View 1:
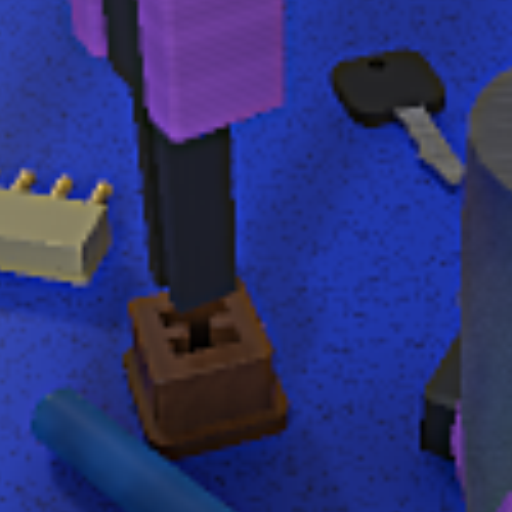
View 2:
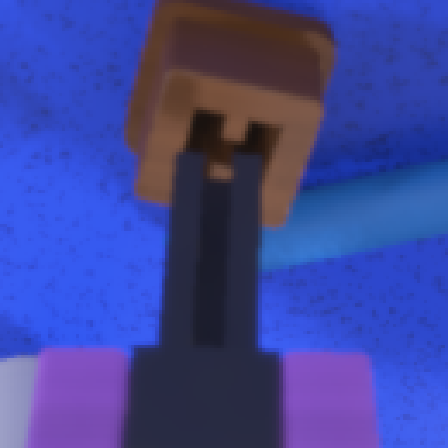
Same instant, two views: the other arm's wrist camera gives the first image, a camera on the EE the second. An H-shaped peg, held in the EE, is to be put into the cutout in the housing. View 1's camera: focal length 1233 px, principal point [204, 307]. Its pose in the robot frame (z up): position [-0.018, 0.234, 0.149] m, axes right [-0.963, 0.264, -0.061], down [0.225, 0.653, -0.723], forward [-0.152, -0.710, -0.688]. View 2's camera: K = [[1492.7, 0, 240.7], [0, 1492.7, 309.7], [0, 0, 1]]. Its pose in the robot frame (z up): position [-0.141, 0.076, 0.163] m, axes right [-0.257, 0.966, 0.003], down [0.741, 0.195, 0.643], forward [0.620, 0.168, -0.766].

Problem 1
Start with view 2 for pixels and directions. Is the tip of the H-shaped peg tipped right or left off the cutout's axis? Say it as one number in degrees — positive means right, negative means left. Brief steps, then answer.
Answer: Tip at [218, 186]
30 mm back along its center line: [208, 356]
If it were straight, that would be at [215, 362]
The difference has a component of 7.0 px left
At about 10.13 px/mm, that's 7.0 / 10.13 = 0.7 mm
Its back end leans asin(0.7 / 30) = 1° that way, so its tip points right
Final answer: 1
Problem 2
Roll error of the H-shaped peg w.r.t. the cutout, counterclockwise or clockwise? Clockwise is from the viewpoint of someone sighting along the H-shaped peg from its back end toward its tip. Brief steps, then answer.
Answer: Across its tip, its midline runs from [180, 185] to [255, 188]
Matched to the cutout, that would run from [182, 178] to [254, 195]
So it's rolled about 13° counterclockwise
Final answer: counterclockwise
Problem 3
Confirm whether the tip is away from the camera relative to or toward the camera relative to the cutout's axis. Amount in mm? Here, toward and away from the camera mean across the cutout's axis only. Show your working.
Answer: View 2: tip at [218, 186], cutout at [227, 153]
View 1: tip at [193, 287], cutout at [198, 325]
Let g be the gap along the axis, d the offset away from view 2's camera, and s the offset to the right in view 2
s ≈ -1.0 mm
In view 2 it looks 3.7 mm out along the axis: 0.56 g + 0.83 d = 3.7
In view 1 it looks 5.8 mm out along the axis: 0.72 g - 0.3 d - 0.63 s = 5.8
Solving: g = 7.1 mm, d = -0.3 mm
Final answer: 0.3 mm toward
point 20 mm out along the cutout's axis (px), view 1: [189, 225]
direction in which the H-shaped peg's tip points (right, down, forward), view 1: [0.05, 0.75, 0.66]
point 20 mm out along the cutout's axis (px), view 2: [226, 258]
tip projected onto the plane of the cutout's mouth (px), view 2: [218, 152]
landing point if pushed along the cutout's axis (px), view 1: [196, 320]
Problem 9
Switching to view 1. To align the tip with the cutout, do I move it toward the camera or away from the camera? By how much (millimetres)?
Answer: 1.0 mm toward
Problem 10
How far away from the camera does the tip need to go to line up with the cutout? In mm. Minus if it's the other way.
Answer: -1.0
